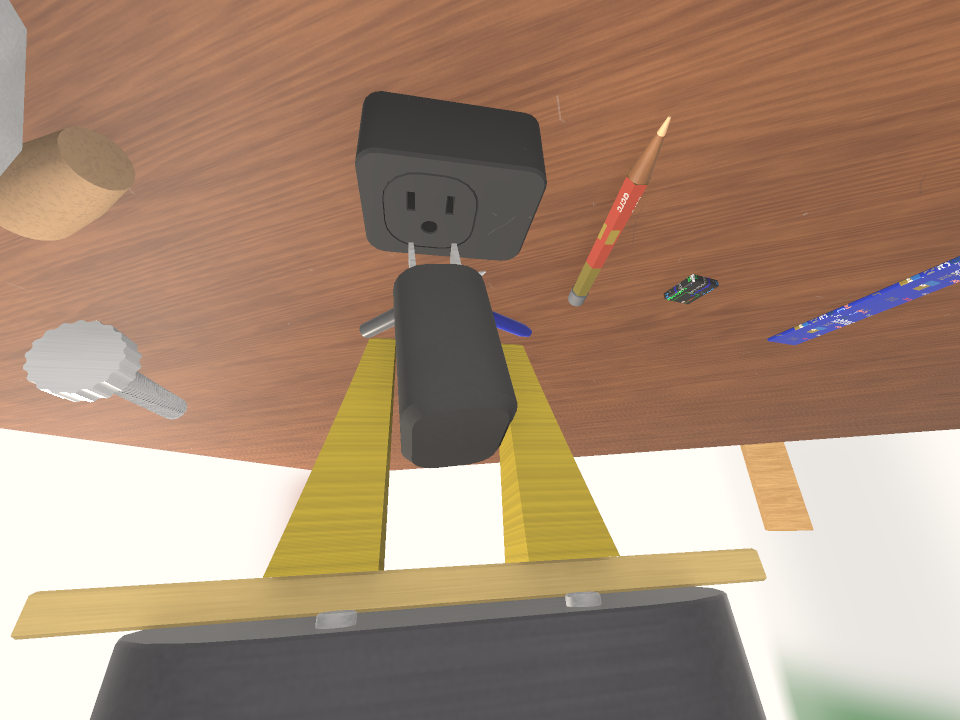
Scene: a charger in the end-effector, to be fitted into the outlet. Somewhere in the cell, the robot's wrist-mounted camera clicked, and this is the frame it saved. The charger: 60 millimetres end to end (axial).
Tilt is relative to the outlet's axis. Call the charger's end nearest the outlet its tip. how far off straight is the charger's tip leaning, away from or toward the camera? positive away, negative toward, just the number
+15°
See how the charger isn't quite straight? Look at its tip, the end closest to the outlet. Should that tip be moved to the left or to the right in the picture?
Right
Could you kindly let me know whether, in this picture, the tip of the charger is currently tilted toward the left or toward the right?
The tip is tilted toward the left.
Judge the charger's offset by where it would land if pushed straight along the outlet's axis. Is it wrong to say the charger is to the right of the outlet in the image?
No
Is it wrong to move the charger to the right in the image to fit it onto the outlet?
Yes
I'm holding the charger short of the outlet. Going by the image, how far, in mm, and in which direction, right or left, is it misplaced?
0.6 mm, right
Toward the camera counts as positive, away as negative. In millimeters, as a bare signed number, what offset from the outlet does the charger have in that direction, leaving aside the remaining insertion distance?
1.6
